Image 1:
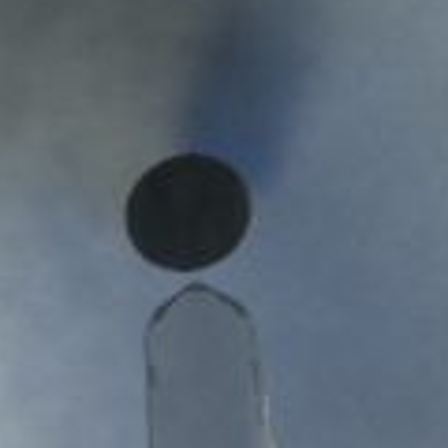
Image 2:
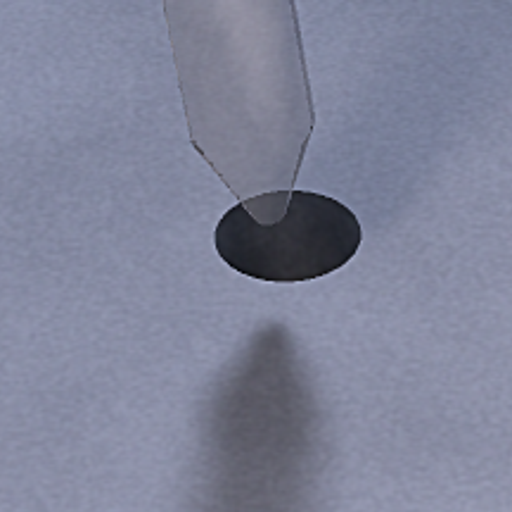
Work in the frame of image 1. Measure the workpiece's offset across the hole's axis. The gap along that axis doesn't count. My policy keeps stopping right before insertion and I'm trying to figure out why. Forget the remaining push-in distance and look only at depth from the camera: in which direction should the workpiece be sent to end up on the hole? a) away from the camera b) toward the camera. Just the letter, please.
b

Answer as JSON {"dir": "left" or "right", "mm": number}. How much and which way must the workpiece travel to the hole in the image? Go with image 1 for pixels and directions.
{"dir": "right", "mm": 1.9}

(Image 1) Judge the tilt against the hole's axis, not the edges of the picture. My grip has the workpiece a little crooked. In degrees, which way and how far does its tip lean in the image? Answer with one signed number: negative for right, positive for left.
-7°

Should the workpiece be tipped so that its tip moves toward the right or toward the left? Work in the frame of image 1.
Its tip should move toward the left.

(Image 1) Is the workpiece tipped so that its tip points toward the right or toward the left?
Its tip points toward the right.
